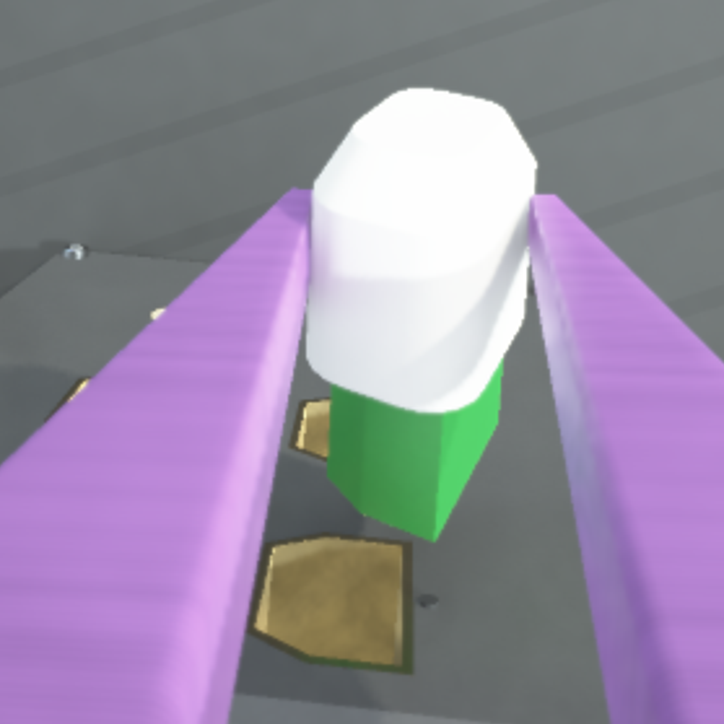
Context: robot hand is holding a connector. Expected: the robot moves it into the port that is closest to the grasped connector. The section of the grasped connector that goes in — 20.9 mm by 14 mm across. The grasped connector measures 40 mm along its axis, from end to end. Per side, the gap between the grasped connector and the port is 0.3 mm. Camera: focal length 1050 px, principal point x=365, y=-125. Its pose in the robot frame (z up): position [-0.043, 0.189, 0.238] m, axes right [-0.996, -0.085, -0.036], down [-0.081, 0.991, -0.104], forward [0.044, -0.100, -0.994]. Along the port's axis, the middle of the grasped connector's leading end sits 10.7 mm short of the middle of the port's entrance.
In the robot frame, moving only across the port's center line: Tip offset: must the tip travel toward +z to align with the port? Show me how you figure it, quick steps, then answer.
Move to the right ≈ -7.2 mm, along [-1.00, 0.00, 0.01]
Move further from the camera ≈ -8.4 mm, along [-0.01, 0.00, -1.00]
z: -7.2 × 0.01 + -8.4 × -1.0 = 8.3 mm
Final answer: Yes
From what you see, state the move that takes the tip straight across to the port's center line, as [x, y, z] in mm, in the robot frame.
[7.3, 0.0, 8.3]
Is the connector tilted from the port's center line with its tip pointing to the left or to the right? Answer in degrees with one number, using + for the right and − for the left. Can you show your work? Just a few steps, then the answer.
Tip at x=410, y=458
30 mm back along its center line: x=426, y=211
If it were straight, that would be at x=431, y=189
The difference has a component of 5.2 px to the left
At about 8.87 px/mm, that's 5.2 / 8.87 = 0.6 mm
Its rear end leans asin(0.6 / 30) = 1° that way, so its tip points to the right
Final answer: +1
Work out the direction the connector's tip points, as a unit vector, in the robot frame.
[-0.02, 0.97, -0.25]
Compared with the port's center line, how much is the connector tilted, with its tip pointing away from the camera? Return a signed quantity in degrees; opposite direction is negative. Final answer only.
+15
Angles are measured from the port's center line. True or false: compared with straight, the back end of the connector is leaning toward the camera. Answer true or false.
true
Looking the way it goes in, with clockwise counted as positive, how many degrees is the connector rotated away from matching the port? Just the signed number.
+22
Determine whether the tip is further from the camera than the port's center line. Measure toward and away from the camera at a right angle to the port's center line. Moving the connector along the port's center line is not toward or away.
Yes
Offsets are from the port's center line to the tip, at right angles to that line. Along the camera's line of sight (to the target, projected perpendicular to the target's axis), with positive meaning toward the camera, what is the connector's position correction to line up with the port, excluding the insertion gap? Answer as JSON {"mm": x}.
{"mm": 8.4}
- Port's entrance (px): x=333, y=592
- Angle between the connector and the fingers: 90°
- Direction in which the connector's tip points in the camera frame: [-0.05, 0.99, 0.15]
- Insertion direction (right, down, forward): [-0.08, 0.99, -0.10]
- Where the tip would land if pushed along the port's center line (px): x=402, y=557
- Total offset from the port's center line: 11.1 mm
